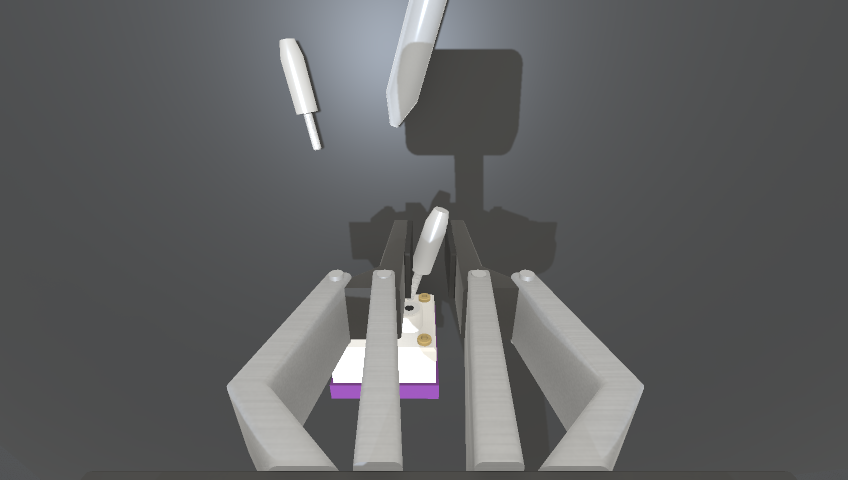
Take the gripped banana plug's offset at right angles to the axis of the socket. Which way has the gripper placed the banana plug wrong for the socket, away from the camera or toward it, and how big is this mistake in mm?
Away from the camera, 4 mm.
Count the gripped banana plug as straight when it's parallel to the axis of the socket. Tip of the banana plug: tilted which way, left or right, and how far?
18° to the left
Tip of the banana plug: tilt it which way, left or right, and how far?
18° to the right
